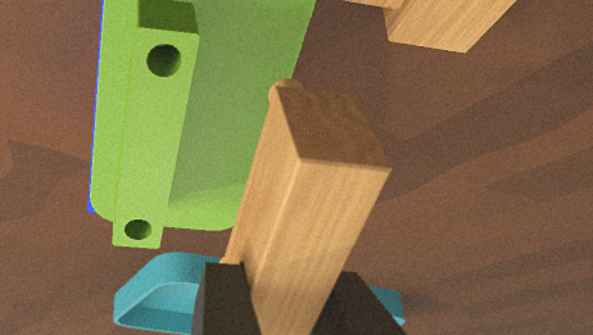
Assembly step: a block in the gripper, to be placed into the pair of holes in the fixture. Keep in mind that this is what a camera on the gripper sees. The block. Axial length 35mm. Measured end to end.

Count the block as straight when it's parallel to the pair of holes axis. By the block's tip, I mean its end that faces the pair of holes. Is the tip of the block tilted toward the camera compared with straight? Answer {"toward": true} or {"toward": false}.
{"toward": false}

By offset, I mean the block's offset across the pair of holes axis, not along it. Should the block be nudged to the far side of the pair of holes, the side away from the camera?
No

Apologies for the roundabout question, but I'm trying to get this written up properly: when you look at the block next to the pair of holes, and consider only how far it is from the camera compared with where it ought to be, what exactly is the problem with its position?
It's too far from the camera

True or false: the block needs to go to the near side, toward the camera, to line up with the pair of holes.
True

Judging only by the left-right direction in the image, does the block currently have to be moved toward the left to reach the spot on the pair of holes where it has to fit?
Yes

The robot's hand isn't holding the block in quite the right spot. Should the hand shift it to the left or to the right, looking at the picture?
It should shift it to the left.

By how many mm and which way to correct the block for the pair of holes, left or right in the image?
21 mm left
